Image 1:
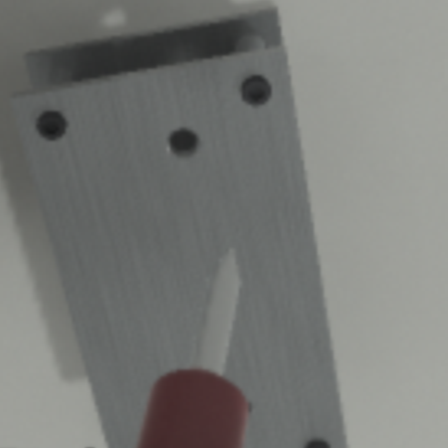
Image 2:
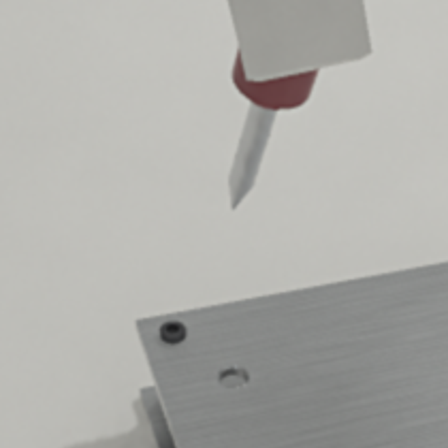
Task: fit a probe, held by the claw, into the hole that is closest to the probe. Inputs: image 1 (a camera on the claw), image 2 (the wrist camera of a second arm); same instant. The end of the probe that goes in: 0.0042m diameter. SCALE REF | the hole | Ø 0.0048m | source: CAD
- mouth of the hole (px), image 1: (183, 143)
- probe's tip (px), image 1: (230, 249)
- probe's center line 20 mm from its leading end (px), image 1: (207, 360)
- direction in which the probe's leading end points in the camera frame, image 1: [0.21, -0.61, 0.77]
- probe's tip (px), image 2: (233, 208)
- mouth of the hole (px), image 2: (233, 376)
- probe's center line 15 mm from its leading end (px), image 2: (253, 140)
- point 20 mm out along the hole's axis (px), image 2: (233, 287)
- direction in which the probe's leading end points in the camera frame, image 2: [-0.24, 0.61, 0.76]
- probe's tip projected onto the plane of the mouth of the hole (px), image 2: (232, 350)
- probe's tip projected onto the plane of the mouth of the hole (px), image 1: (224, 146)

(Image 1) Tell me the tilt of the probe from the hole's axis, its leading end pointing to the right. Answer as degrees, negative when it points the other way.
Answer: +10.1

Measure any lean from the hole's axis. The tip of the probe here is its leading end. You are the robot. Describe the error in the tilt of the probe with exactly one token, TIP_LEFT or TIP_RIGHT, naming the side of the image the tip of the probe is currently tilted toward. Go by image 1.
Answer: TIP_RIGHT

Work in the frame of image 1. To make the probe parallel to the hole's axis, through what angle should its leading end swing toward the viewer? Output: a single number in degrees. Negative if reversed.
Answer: -10.5

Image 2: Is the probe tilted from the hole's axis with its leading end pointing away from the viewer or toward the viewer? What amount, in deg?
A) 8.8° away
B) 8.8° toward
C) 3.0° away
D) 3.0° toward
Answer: A
